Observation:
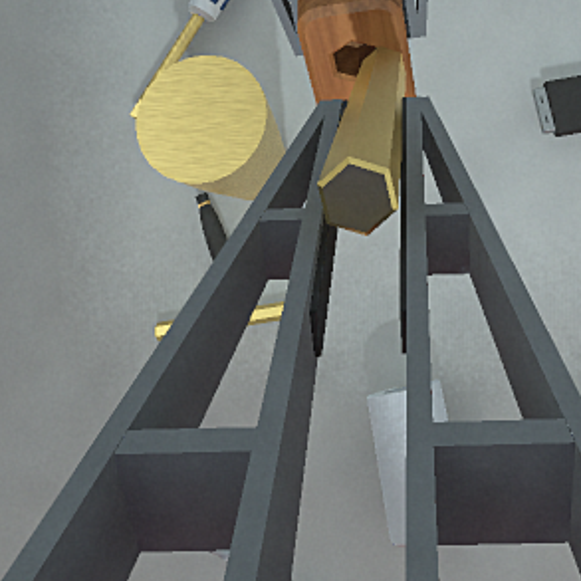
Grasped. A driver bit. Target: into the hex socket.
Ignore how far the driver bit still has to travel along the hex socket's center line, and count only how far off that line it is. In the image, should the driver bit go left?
Yes

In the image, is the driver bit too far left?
No

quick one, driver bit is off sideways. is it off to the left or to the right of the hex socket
to the right

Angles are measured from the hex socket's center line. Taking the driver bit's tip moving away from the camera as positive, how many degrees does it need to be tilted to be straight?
-29°

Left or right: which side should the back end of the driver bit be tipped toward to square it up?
Right

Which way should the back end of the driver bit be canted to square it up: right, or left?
It should be canted right.

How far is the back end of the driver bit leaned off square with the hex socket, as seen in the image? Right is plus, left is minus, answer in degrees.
-4°
